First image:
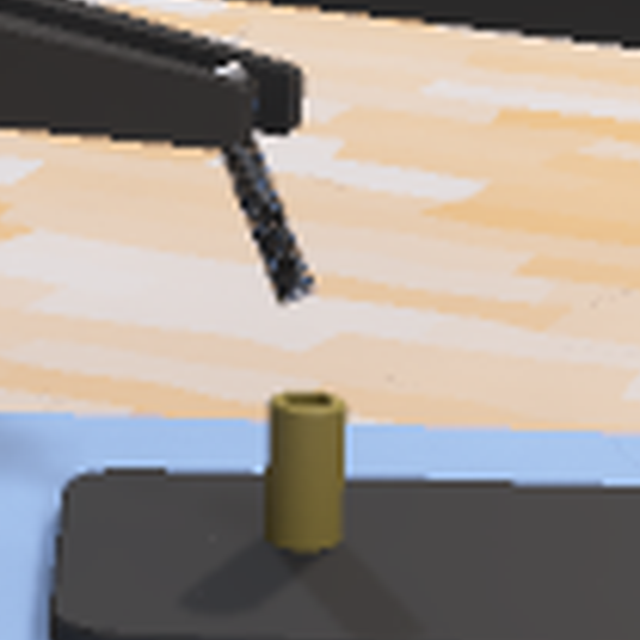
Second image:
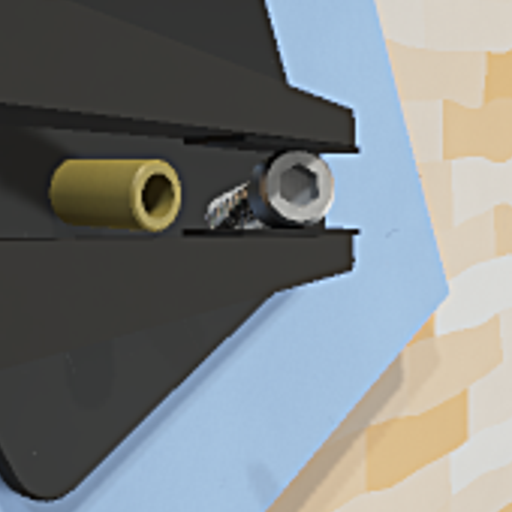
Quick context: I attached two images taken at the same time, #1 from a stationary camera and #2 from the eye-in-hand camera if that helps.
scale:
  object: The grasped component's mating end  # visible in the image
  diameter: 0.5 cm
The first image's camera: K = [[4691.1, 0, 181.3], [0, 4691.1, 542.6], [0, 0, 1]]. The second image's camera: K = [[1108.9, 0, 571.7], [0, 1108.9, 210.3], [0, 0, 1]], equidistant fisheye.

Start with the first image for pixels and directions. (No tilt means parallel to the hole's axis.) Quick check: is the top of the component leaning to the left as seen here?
Yes.
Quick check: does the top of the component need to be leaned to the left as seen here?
No.
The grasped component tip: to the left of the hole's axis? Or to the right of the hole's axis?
Left
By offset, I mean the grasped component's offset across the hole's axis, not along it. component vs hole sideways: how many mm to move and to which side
1.7 mm, right
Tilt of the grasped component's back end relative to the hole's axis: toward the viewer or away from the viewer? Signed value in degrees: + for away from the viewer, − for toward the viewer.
24
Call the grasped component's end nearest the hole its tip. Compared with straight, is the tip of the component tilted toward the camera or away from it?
The tip is tilted 24° toward the camera.
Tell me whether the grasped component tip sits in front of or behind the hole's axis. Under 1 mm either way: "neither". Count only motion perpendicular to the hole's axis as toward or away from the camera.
In front
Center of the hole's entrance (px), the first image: (308,400)
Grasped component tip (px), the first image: (297,296)
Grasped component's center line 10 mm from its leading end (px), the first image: (265,216)
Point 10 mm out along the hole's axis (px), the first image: (311,316)
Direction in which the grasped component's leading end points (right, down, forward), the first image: [0.36, 0.93, -0.10]
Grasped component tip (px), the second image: (225,217)
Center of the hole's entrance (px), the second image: (158,195)
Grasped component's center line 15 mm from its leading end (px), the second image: (262,201)
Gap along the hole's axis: 12.6 mm
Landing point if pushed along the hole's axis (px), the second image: (153,213)
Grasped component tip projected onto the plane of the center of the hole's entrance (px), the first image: (292,403)
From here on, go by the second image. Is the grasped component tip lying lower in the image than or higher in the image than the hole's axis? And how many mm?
Lower, 2.2 mm
